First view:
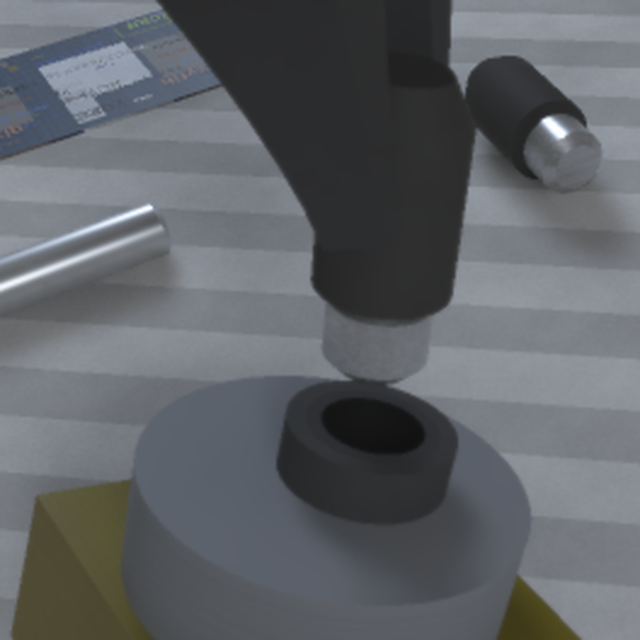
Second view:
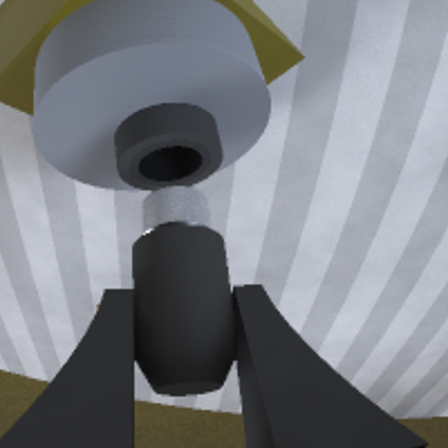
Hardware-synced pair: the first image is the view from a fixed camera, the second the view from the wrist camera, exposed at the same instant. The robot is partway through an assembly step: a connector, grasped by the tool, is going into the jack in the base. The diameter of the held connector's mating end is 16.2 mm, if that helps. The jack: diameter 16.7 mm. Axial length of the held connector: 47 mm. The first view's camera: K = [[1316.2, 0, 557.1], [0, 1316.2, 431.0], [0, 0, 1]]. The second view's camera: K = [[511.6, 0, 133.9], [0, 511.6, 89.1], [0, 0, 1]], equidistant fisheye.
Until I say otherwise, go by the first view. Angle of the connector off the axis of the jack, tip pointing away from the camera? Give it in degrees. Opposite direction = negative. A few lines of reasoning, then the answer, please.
If it were straight, the connector would be seen about 62° from end-on
It's seen about 59° from end-on
Its tail end leans 62 - 59 = 3° toward the camera, so its tip points away from the camera
Final answer: 3
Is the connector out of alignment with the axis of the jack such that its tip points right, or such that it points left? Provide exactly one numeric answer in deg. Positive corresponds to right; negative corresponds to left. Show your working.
Tip at (373, 365)
30 mm back along its center line: (393, 185)
If it were straight, that would be at (414, 184)
The difference has a component of 20.1 px left
At about 7.13 px/mm, that's 20.1 / 7.13 = 2.8 mm
Its tail end leans asin(2.8 / 30) = 5° that way, so its tip points right
Final answer: 5
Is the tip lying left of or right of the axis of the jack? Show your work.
Tip at (373, 365), jack at (373, 425)
Gap along the axis ≈ 10.6 mm
Pushed straight in, it lands at (360, 423)
Its miss has a component of 13.4 px left
Scale that way ≈ 6.4 px/mm
Offset = 13.4 / 6.4 = 2.1 mm
Final answer: Left
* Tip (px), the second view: (174, 197)
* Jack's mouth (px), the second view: (170, 164)
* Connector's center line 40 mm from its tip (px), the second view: (186, 358)
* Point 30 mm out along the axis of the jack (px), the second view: (187, 274)
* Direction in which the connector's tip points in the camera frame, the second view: [-0.02, -0.70, 0.72]
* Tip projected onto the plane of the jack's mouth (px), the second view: (168, 160)
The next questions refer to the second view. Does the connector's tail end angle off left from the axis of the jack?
Yes
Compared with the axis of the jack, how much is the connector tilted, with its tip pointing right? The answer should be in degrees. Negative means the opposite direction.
4
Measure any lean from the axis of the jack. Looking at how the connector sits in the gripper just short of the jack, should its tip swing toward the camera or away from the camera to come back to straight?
Its tip should swing 5° toward the camera.
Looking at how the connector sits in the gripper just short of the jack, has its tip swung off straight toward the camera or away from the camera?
Its tip has swung 5° away from the camera.
